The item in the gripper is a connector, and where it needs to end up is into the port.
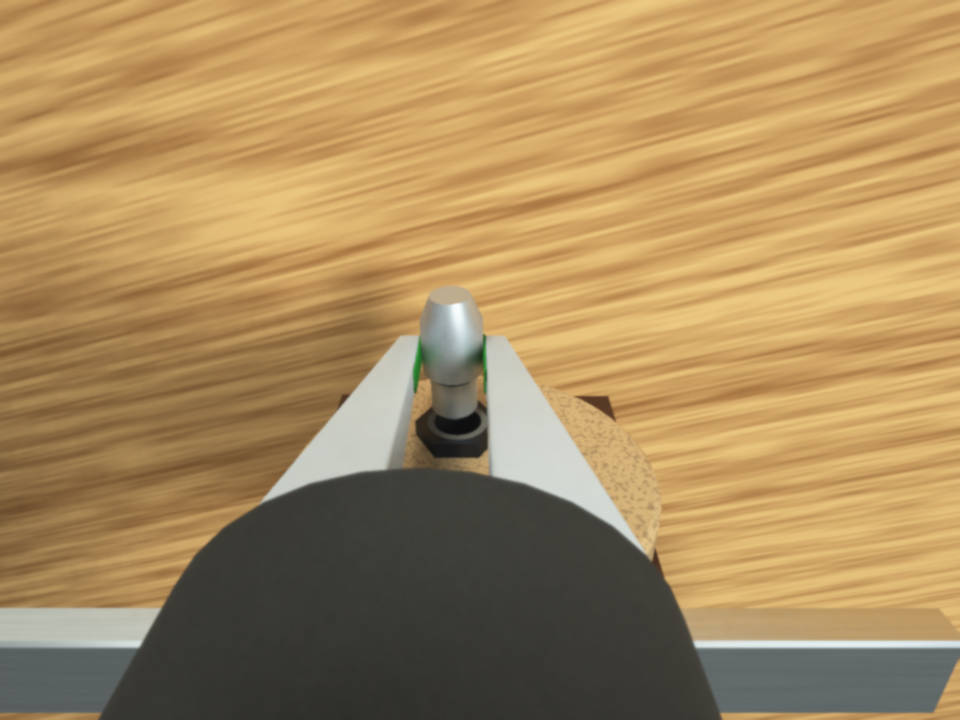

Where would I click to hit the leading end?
[454, 409]

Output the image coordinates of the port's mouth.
[457, 421]

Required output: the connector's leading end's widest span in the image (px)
31

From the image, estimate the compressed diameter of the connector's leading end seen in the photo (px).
19

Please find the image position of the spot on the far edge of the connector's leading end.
[454, 400]

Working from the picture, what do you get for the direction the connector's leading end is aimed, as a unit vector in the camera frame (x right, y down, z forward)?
[0.02, 0.85, 0.53]

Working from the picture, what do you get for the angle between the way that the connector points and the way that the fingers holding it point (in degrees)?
83

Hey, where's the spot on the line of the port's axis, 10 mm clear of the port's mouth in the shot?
[457, 390]

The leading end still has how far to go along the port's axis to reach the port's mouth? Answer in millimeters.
1.9 mm

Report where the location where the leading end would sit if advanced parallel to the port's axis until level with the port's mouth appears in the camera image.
[455, 415]

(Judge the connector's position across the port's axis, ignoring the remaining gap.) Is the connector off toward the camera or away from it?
away

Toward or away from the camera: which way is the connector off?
Away from the camera
